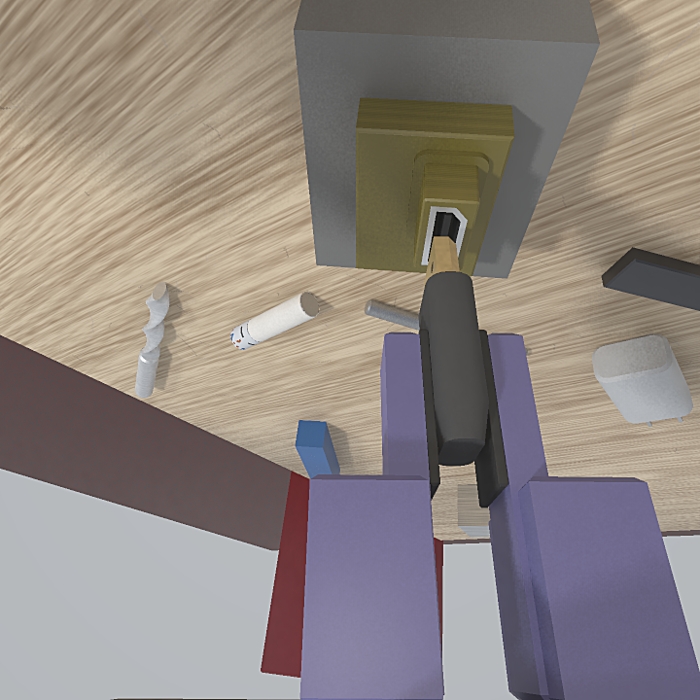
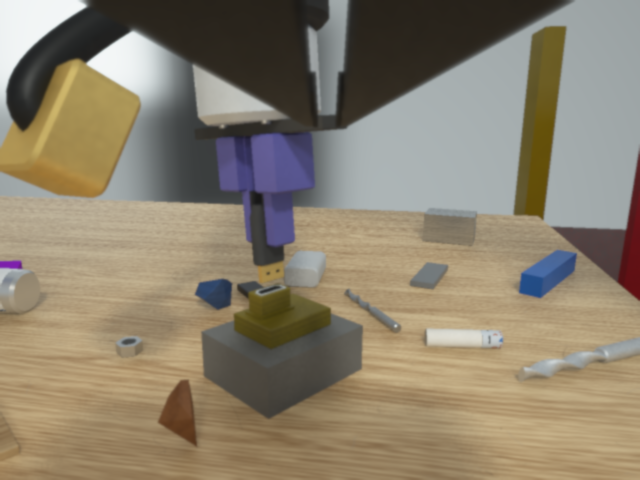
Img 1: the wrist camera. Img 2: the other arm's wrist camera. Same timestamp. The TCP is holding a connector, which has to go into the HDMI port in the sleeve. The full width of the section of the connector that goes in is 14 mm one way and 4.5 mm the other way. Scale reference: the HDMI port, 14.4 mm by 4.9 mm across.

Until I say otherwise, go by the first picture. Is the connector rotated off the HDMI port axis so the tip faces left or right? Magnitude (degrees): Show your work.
Tip at (440, 260)
30 mm back along its center line: (454, 401)
If it were straight, that would be at (438, 401)
The difference has a component of 16.2 px right
At about 6.15 px/mm, that's 16.2 / 6.15 = 2.6 mm
Its back end leans asin(2.6 / 30) = 5° that way, so its tip points left
Answer: left, 5°
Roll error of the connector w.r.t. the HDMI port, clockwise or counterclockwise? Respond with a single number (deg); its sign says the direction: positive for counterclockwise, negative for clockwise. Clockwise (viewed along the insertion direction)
-1
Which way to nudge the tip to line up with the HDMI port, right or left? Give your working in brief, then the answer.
Tip at (440, 260), HDMI port at (444, 238)
Gap along the axis ≈ 5.5 mm
Pushed straight in, it lands at (440, 239)
Its miss has a component of 3.8 px left
Scale that way ≈ 5.11 px/mm
Offset = 3.8 / 5.11 = 0.7 mm
Answer: right
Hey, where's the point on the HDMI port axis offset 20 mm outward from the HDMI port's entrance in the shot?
(443, 322)
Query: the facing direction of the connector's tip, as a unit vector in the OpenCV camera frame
[0.01, -0.86, 0.51]
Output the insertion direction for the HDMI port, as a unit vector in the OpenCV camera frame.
[0.10, -0.86, 0.50]
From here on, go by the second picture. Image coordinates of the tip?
(270, 279)
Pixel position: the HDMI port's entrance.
(269, 289)
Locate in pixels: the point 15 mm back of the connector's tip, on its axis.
(268, 250)
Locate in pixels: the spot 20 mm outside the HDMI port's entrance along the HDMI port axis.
(268, 252)
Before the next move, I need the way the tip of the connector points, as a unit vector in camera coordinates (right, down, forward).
[0.06, 0.98, 0.19]
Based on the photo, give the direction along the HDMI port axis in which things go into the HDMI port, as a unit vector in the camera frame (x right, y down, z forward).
[-0.01, 0.97, 0.25]
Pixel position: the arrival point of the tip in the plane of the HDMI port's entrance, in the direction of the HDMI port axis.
(270, 289)
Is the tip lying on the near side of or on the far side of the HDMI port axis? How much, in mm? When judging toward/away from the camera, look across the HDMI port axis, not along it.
near side, 0.4 mm
